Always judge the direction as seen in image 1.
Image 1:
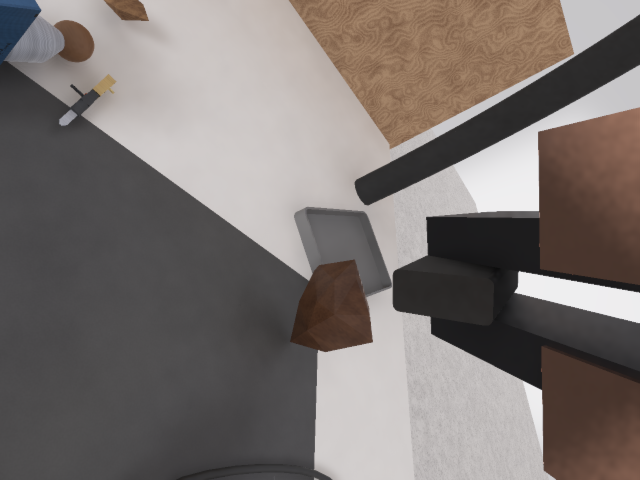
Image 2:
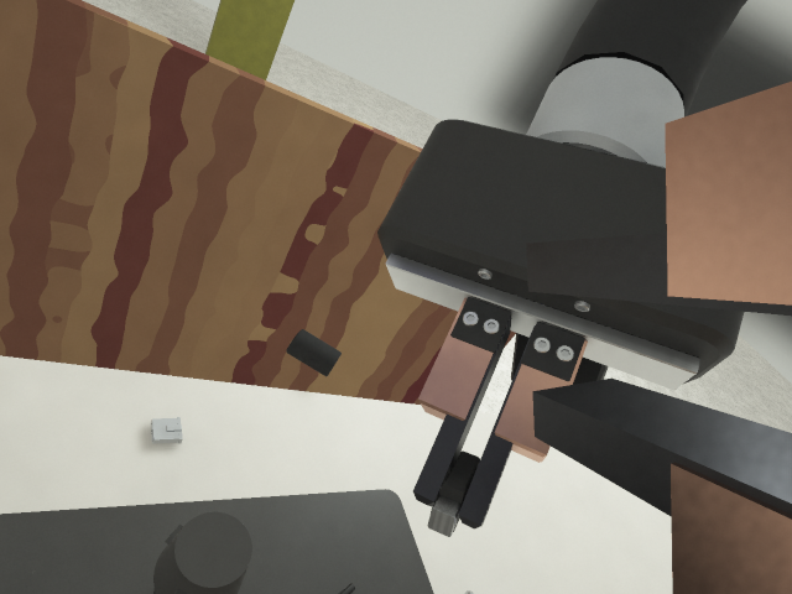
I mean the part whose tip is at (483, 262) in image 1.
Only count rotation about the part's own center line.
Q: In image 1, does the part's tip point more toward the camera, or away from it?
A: away
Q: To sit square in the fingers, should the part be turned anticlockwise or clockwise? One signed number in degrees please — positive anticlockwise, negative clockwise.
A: 4
